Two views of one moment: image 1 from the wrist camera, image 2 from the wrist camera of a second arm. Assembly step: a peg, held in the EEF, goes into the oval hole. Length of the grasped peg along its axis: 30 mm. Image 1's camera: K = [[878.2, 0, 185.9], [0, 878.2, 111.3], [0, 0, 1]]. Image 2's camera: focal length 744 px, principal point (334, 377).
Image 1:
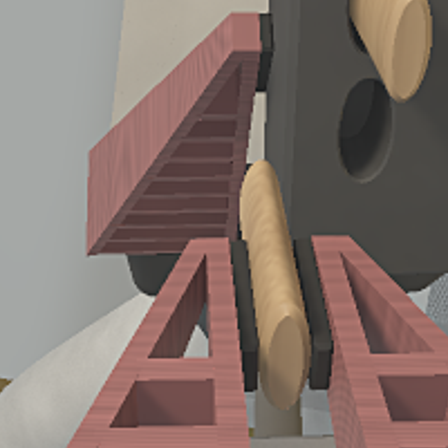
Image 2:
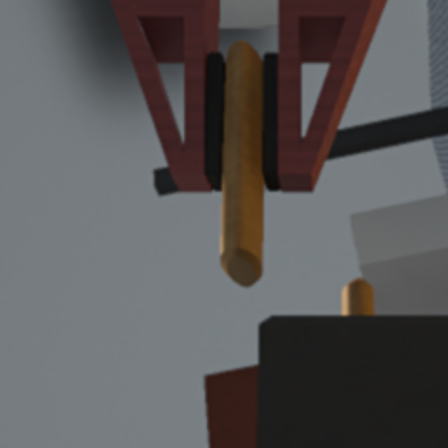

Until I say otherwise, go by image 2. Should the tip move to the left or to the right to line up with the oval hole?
Right
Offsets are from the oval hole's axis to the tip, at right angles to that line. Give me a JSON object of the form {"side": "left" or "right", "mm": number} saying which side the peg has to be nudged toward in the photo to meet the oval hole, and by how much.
{"side": "right", "mm": 16.0}
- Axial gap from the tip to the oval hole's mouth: 11.5 mm
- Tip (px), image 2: (241, 273)
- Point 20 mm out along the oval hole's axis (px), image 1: (398, 210)
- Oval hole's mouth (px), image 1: (366, 131)
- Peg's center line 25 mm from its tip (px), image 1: (280, 332)
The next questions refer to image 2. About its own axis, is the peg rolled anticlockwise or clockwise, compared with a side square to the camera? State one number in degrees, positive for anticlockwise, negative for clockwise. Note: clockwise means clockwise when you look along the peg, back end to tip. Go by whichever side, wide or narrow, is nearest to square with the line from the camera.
-7
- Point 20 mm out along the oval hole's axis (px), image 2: (361, 224)
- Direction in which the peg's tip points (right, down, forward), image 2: [0.00, 0.98, -0.19]
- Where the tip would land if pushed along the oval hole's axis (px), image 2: (239, 359)
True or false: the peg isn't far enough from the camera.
True
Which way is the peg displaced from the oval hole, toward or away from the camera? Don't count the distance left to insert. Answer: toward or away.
toward
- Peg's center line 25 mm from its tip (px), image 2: (246, 98)
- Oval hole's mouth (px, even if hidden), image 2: (362, 366)
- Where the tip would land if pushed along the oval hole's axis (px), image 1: (252, 159)
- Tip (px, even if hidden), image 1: (259, 203)
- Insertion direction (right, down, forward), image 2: [0.00, 0.98, -0.19]
